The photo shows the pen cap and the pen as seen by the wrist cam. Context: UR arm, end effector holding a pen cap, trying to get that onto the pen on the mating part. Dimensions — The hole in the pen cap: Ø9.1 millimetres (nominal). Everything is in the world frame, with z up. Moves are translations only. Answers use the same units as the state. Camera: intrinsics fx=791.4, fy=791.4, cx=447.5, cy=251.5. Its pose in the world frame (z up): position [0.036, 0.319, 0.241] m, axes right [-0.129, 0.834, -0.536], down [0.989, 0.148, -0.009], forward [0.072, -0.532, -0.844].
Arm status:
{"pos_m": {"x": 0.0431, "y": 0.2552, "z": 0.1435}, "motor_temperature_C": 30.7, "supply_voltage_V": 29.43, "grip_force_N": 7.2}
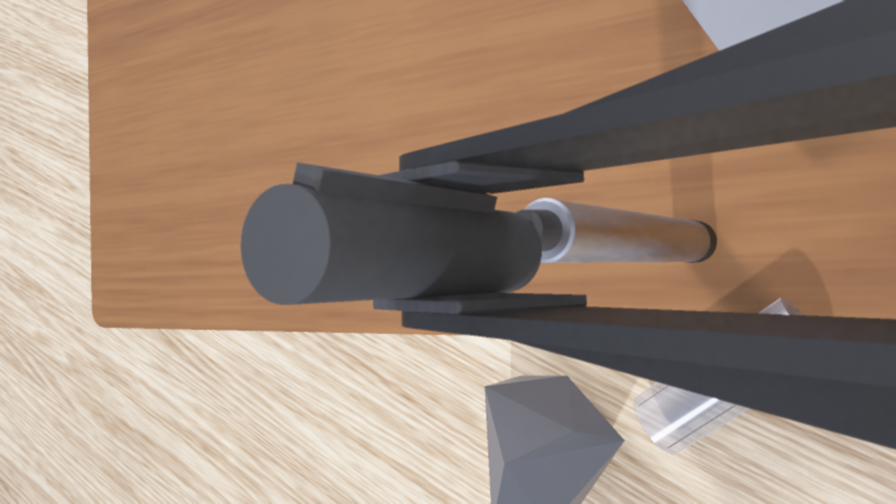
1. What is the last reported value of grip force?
7.2 N

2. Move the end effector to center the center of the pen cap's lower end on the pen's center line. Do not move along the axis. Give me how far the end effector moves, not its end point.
{"x": -0.0036, "y": -0.0046, "z": 0.0000}

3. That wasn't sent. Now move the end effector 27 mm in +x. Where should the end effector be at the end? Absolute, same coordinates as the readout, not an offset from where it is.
{"x": 0.0701, "y": 0.2552, "z": 0.1435}
